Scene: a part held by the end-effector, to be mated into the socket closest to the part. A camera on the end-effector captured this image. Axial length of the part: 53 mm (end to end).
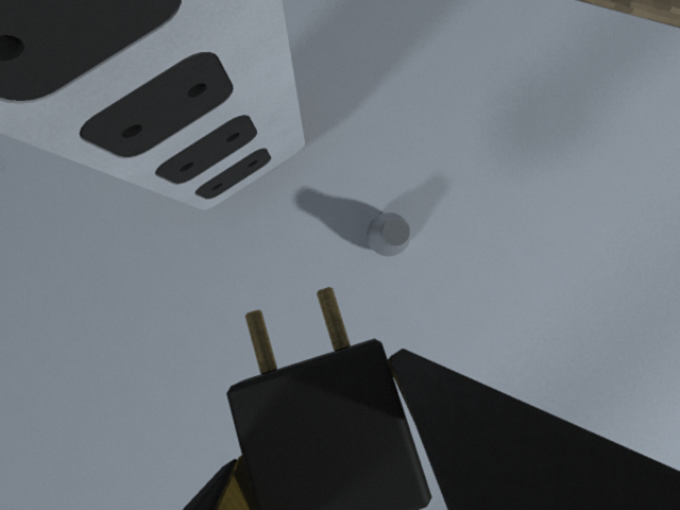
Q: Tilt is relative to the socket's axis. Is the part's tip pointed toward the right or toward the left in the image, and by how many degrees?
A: Toward the right, 17°
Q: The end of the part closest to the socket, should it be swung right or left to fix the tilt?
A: It should be swung left.
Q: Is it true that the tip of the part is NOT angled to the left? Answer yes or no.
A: yes
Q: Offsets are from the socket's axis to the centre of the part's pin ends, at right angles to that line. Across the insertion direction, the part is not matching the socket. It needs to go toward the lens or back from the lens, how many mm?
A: Toward the lens, 1.0 mm.
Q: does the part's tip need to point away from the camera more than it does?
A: no
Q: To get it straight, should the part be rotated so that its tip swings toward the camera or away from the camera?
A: Toward the camera
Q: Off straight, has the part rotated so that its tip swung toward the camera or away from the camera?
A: Away from the camera
